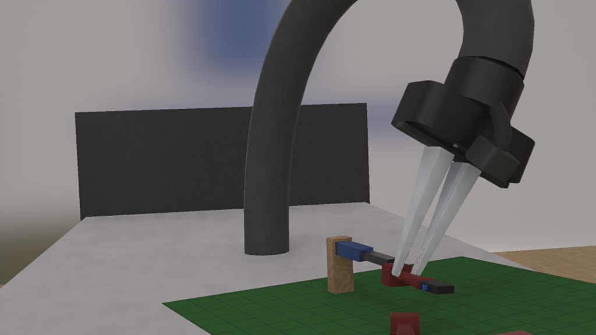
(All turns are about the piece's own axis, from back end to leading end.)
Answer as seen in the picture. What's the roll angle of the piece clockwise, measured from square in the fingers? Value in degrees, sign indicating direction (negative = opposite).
-23
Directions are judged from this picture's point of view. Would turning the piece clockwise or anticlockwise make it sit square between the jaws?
clockwise
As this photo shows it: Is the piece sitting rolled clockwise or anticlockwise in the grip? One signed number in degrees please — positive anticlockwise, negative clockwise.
23
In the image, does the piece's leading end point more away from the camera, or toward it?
away
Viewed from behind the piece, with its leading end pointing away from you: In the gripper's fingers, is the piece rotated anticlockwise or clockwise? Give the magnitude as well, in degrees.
anticlockwise, 23 deg
